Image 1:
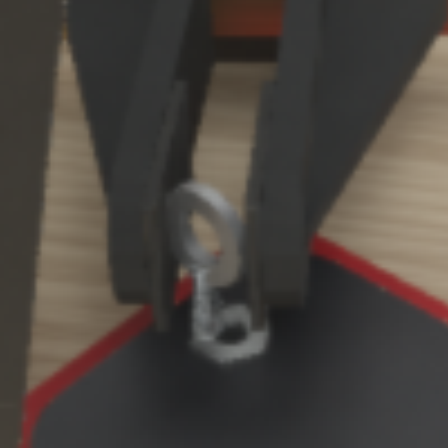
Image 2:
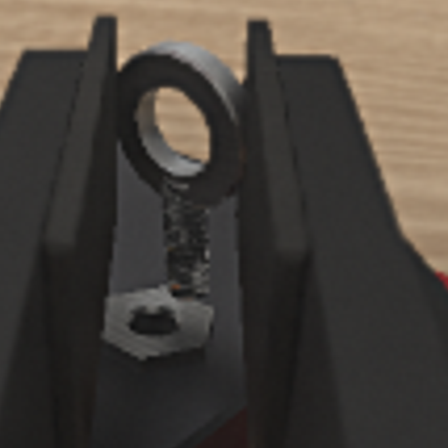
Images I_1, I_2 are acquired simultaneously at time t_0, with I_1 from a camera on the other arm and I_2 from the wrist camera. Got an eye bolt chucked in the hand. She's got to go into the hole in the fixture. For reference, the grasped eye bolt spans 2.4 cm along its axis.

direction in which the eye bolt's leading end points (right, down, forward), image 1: [0.01, 0.72, 0.69]
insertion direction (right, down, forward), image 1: [0.08, 0.69, 0.72]
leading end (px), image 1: (206, 330)
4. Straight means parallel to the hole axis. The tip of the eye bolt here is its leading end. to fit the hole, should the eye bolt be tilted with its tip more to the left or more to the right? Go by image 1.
right
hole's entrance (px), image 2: (153, 320)
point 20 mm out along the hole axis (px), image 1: (221, 222)
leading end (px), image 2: (188, 289)
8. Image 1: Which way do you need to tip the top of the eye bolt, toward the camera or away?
toward
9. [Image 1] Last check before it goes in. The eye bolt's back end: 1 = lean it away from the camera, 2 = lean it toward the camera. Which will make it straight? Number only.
2
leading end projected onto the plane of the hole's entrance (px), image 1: (208, 342)
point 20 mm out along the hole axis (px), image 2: (157, 116)
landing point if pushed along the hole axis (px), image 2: (187, 310)
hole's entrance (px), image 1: (231, 332)
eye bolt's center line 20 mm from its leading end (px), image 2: (180, 88)
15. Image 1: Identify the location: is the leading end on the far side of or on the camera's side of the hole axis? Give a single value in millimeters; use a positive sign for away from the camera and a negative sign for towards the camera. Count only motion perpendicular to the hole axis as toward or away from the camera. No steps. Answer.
-1.4
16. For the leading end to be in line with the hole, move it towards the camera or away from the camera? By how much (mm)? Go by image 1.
away, 1.4 mm
